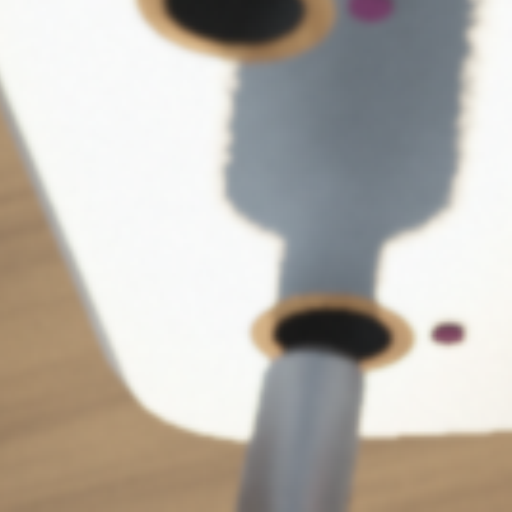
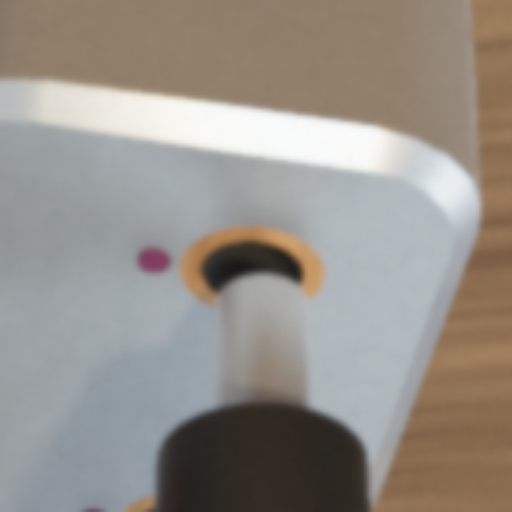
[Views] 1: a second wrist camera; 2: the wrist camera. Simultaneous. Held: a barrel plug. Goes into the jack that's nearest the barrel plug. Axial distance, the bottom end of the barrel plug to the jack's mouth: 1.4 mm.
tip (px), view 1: (317, 363)
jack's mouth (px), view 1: (332, 335)
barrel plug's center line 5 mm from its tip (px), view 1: (301, 458)
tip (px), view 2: (262, 291)
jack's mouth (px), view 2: (252, 272)
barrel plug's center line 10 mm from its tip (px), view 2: (262, 446)
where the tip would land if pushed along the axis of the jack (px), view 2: (263, 271)
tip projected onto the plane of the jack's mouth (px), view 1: (320, 337)

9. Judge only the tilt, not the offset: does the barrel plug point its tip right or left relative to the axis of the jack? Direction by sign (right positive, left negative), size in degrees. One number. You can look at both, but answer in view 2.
-2

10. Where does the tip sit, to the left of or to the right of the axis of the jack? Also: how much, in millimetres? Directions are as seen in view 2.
0.7 mm right

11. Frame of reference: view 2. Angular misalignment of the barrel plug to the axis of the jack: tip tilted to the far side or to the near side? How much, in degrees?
0 degrees
